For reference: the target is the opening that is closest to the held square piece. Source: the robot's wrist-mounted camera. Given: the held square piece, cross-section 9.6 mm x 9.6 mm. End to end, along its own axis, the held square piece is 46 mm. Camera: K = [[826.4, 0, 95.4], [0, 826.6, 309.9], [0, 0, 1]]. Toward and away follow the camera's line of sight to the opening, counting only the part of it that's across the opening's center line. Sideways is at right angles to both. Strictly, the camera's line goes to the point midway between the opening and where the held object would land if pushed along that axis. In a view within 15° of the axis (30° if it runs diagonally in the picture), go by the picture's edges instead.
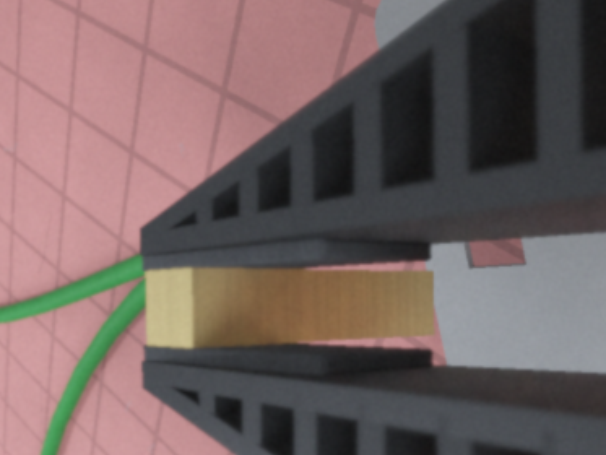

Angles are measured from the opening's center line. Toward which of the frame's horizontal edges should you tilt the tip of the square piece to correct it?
Toward the top edge
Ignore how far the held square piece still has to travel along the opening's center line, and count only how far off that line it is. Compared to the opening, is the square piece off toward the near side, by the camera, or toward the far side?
Toward the far side, 2.6 mm.
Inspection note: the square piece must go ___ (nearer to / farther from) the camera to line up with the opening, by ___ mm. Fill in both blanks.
Nearer to, 2.6 mm
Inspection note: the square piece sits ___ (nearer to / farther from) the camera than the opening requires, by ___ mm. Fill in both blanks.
Farther from, 2.6 mm
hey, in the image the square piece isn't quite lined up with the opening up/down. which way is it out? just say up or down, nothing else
down
